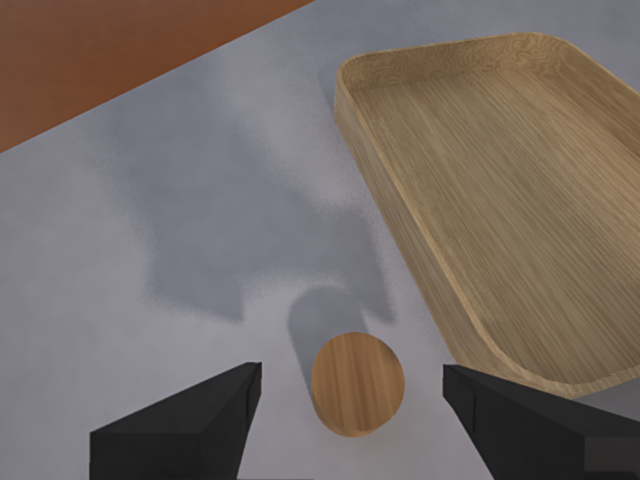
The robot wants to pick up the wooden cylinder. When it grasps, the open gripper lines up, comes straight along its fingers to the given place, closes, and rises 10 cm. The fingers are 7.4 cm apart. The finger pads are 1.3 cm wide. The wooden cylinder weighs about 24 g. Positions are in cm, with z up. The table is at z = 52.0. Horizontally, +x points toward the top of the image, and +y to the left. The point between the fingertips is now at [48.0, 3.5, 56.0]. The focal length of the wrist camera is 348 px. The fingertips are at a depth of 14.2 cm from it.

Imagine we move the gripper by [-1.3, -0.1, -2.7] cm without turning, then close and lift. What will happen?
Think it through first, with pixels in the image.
Open fingertips: [267, 422] and [431, 424]
Their height above the table: 1.3 cm
Way in: clear.
The fingers overlap it by 1.7 cm from their tips.
Width at the pads: 4.0 cm
Once gripped, the pads press on it head-on.
Weight: about 24 g
Center of mass: [354, 385]
The pads can hold that.
Answer: It's held firmly, and lifts cleanly.

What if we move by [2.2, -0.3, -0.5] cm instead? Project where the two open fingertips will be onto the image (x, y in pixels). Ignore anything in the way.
[275, 330] and [437, 332]

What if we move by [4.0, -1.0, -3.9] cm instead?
[294, 320] and [424, 321]

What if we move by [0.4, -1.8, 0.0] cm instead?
[306, 369] and [484, 371]

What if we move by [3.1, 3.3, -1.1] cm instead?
[202, 315] and [355, 317]

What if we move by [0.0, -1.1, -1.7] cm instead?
[290, 387] and [454, 388]
